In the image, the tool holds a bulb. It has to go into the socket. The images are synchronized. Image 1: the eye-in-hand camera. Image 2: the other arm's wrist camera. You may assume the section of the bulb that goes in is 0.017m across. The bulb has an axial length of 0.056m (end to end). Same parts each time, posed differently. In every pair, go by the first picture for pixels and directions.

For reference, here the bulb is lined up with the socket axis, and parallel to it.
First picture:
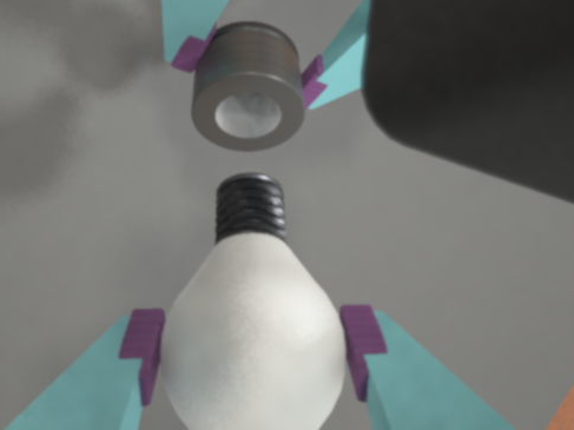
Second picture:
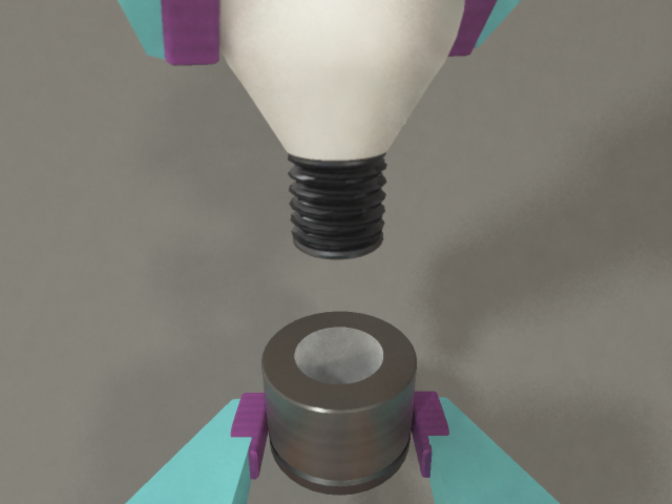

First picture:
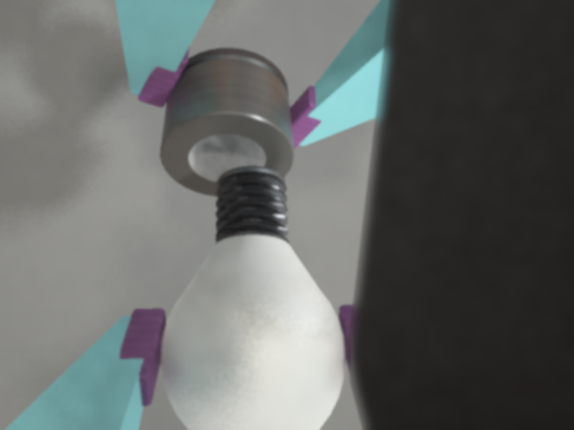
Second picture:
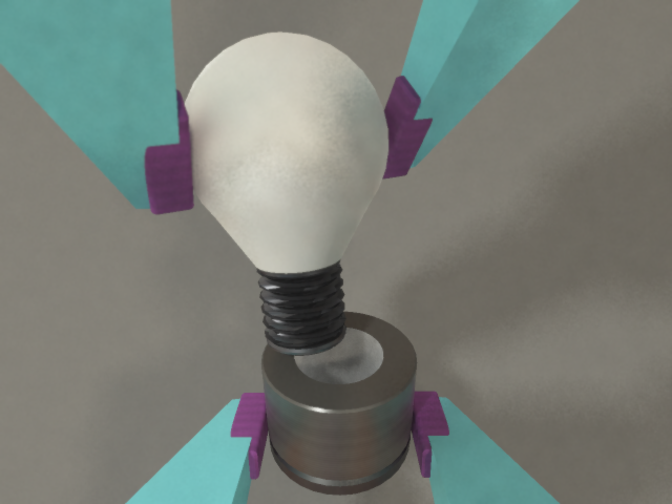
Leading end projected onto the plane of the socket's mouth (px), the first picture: (251, 168)
